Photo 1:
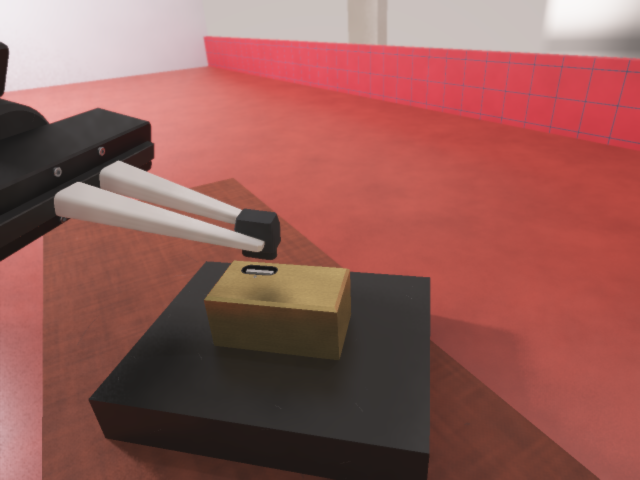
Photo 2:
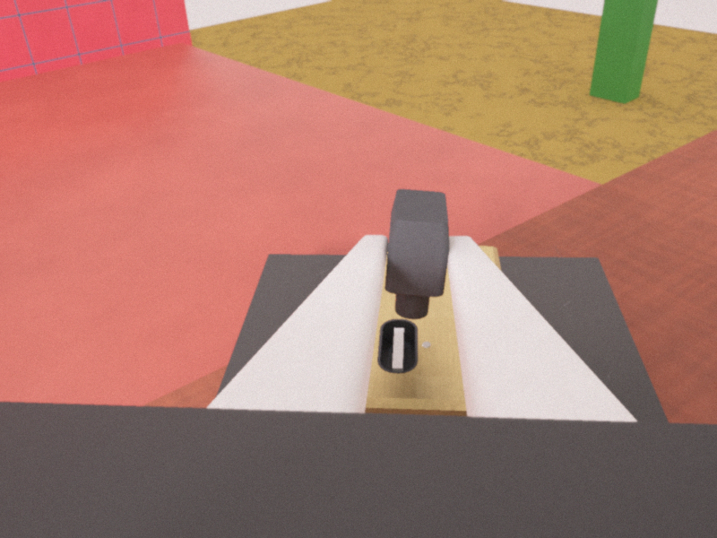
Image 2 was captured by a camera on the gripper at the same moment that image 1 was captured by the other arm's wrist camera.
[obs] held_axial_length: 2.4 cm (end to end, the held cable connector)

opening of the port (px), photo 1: (259, 270)
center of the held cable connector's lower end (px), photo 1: (259, 254)
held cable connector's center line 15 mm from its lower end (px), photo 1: (257, 231)
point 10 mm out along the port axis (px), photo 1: (257, 254)
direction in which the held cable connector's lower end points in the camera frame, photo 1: [-0.01, 0.83, 0.56]
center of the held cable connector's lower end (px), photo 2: (411, 298)
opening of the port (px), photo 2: (398, 344)
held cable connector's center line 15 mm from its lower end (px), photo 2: (417, 242)
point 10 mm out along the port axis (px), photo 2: (398, 312)
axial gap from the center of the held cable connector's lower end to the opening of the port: 12.2 mm
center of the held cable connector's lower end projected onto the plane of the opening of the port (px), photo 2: (411, 337)
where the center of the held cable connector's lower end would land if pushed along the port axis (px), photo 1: (262, 273)

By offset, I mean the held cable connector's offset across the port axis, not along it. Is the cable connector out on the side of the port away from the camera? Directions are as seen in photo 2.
Yes

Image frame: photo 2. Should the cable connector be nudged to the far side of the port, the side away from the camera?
No

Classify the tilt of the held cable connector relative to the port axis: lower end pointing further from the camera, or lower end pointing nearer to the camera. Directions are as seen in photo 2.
nearer

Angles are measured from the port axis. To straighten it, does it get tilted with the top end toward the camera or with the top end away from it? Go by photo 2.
Top toward

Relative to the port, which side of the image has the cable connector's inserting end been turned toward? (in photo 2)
Left

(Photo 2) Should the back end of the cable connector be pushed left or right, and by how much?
Left, 5°

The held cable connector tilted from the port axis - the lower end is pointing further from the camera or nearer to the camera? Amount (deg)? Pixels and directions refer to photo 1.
further, 6°
